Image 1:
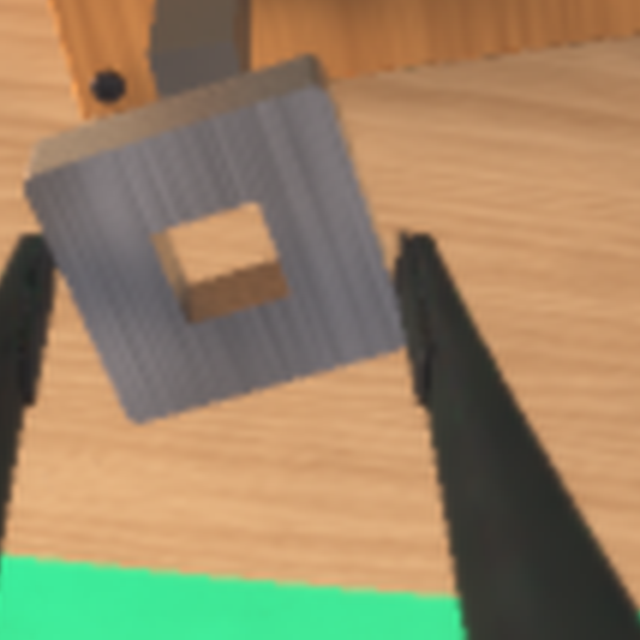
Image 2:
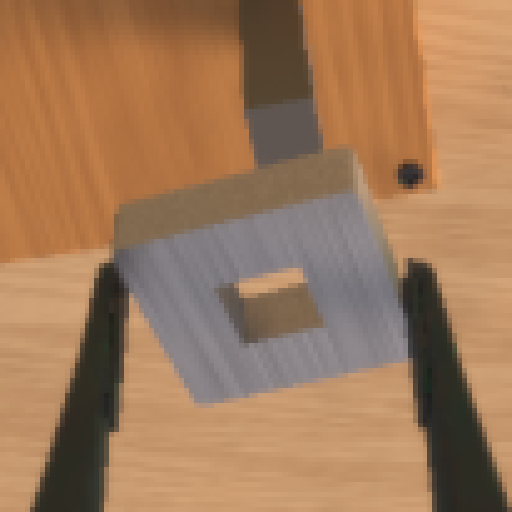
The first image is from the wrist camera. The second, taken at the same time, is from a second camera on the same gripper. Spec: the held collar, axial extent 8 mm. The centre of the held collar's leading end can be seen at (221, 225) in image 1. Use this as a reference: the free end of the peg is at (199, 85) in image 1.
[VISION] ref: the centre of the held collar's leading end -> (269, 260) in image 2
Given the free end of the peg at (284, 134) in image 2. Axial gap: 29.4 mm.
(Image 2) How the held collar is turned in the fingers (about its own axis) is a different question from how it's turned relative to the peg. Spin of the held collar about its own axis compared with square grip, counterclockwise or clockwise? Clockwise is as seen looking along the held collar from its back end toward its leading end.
counterclockwise
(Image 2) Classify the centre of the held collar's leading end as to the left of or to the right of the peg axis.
left
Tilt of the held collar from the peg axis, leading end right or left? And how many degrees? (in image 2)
2° right
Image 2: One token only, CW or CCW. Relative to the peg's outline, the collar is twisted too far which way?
CCW
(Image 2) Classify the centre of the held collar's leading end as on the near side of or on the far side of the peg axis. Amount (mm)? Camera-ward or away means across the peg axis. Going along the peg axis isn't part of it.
0.3 mm to the far side
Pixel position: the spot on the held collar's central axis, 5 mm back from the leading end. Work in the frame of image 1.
(221, 249)
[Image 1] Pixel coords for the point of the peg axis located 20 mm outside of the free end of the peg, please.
(192, 178)
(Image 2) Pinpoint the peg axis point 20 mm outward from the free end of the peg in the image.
(291, 213)
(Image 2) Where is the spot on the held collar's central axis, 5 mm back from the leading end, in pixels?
(269, 288)
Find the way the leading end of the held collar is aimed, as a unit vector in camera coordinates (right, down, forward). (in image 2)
[0.00, -0.66, 0.75]
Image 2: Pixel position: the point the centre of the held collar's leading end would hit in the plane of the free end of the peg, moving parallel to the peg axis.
(261, 137)
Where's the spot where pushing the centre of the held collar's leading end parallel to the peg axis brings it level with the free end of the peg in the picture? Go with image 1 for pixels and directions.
(227, 81)
